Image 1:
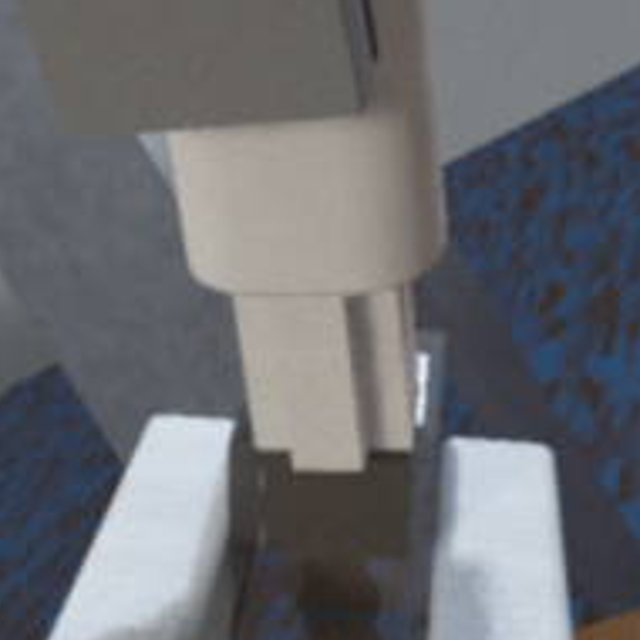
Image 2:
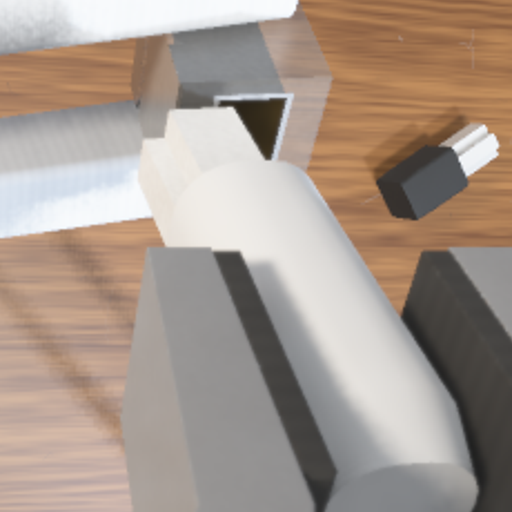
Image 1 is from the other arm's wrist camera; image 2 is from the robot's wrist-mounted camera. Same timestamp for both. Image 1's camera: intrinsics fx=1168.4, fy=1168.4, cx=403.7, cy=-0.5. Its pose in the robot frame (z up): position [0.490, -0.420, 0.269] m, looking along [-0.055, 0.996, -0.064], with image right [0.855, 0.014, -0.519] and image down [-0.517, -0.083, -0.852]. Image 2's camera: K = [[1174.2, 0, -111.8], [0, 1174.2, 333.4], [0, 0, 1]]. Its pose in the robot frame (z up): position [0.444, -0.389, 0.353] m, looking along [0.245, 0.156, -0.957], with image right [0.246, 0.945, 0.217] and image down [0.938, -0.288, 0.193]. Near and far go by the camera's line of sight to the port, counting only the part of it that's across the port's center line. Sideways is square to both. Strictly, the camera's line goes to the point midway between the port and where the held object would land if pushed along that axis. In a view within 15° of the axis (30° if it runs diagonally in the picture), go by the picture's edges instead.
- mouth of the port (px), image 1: (344, 382)
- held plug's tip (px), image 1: (340, 422)
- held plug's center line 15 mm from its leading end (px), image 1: (319, 247)
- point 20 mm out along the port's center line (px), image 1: (348, 167)
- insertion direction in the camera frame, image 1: [-0.04, 0.92, 0.39]
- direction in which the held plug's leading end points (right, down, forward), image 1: [0.08, 0.95, 0.31]
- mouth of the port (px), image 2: (242, 145)
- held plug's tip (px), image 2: (191, 156)
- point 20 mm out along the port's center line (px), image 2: (287, 279)
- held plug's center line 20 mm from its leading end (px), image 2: (250, 270)
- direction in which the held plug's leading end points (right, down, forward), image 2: [-0.08, -0.64, 0.76]
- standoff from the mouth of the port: 1.1 mm
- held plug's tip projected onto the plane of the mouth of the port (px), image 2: (189, 149)
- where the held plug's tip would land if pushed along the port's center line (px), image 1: (340, 433)
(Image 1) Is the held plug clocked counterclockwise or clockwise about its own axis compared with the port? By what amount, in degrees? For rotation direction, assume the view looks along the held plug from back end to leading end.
3° clockwise
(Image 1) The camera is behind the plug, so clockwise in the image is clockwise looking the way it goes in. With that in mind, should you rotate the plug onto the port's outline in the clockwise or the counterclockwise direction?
Rotate it in the counterclockwise direction.
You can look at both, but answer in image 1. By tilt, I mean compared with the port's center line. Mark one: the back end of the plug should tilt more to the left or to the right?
right
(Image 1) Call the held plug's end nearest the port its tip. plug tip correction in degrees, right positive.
-7
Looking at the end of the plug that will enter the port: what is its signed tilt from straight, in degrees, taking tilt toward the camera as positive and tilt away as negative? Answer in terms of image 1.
5°
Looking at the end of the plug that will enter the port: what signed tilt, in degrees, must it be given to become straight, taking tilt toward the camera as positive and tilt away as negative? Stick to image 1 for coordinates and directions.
-5°
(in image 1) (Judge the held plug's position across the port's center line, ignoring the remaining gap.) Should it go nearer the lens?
No
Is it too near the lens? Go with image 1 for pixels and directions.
Yes
